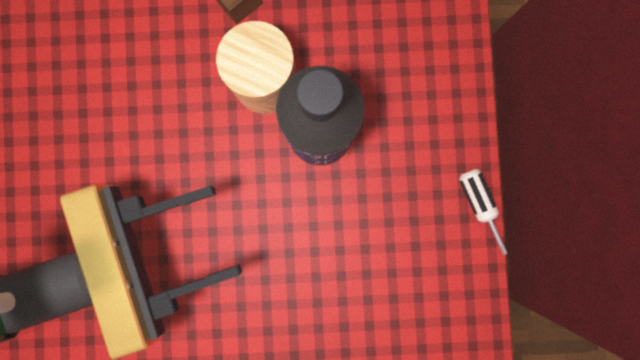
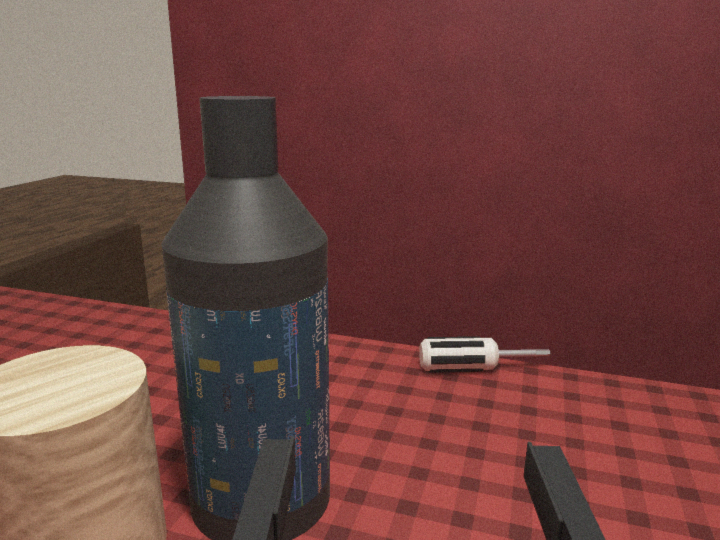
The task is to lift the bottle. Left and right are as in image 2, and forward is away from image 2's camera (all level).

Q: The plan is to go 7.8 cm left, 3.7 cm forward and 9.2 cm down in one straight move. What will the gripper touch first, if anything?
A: The table
